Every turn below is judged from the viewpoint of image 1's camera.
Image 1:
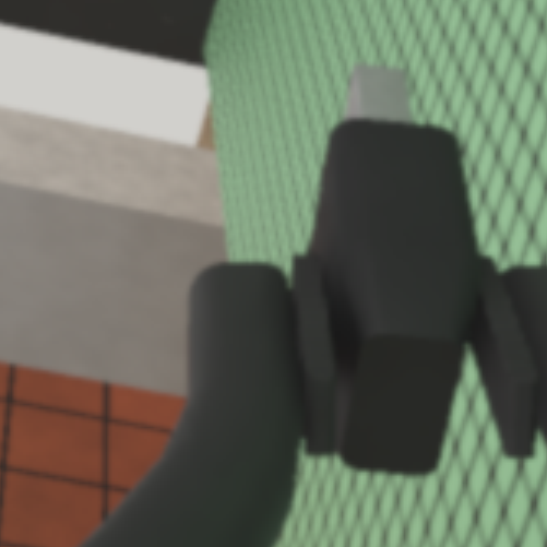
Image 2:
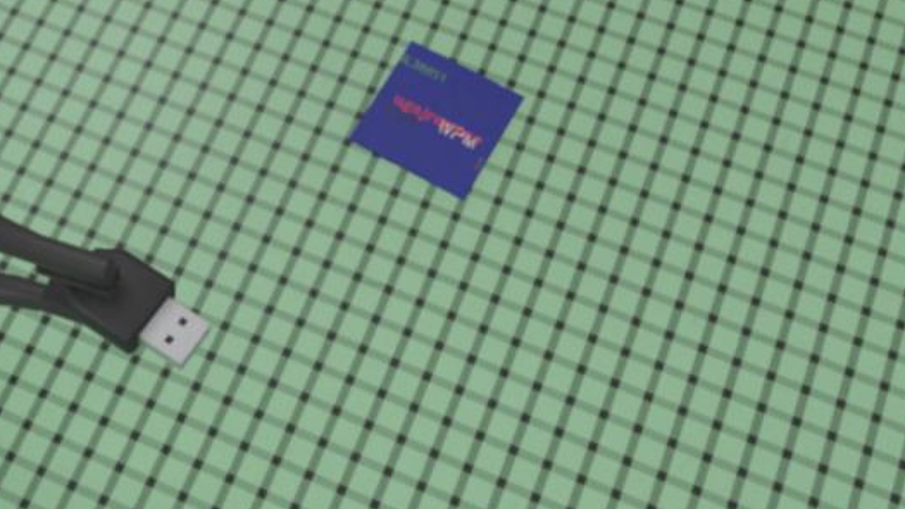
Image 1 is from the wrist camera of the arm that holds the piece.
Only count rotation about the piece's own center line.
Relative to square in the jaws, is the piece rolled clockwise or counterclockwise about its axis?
clockwise

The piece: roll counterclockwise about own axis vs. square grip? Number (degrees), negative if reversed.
-5.7
